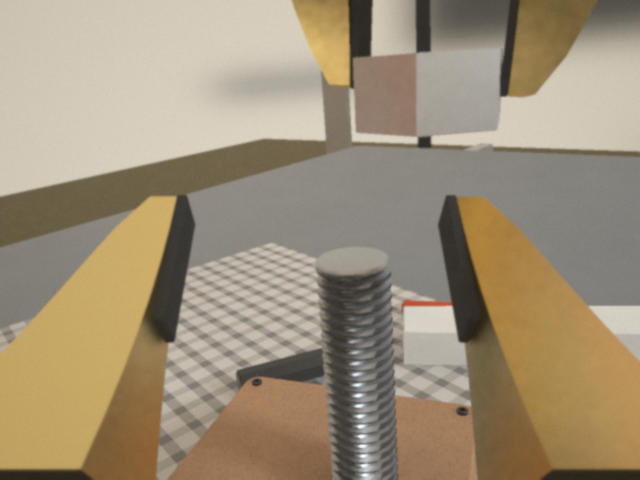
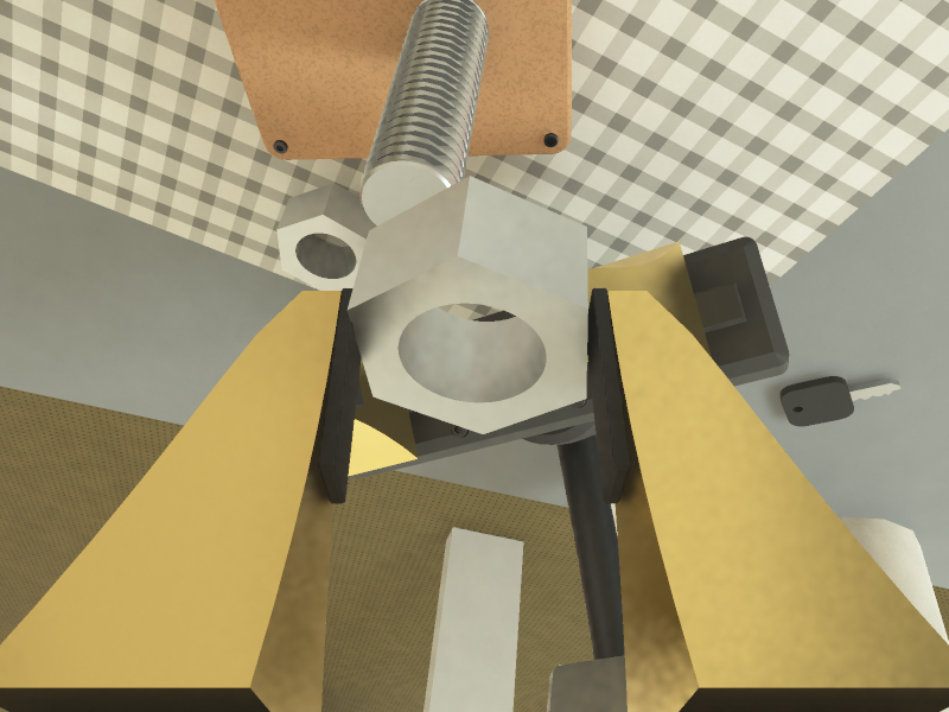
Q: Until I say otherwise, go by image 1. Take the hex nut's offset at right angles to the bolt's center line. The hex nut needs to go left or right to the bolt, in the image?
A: Left
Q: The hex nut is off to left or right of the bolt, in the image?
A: Right
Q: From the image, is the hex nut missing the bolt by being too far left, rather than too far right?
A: No
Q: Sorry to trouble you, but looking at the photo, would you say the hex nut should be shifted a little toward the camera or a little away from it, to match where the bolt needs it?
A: toward
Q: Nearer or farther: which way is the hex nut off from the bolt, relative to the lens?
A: Farther
